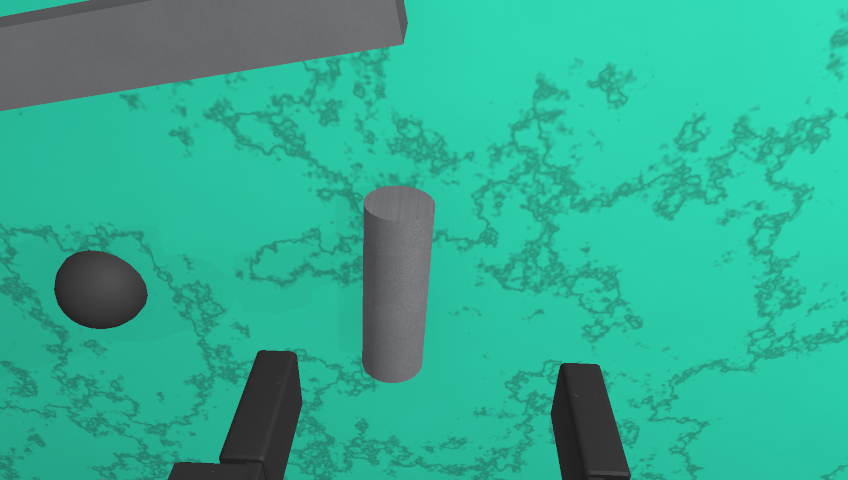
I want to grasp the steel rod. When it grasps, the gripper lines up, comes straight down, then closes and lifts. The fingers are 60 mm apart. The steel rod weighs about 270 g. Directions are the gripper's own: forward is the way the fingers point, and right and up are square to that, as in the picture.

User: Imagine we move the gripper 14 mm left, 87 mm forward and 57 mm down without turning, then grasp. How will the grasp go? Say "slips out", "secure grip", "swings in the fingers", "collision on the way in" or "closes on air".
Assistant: secure grip

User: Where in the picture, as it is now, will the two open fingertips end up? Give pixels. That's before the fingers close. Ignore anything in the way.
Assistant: (321, 321) and (469, 327)

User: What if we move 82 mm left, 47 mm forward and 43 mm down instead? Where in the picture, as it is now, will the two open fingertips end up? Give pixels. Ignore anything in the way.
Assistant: (97, 359) and (273, 366)

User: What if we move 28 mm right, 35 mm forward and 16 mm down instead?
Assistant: (421, 334) and (623, 343)

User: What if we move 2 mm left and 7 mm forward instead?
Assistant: (296, 356) and (540, 366)

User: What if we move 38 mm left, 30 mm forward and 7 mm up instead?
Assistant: (179, 272) and (400, 281)

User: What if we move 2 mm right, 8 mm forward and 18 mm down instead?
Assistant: (320, 404) and (548, 414)

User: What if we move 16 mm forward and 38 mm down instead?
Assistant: (322, 432) and (528, 441)
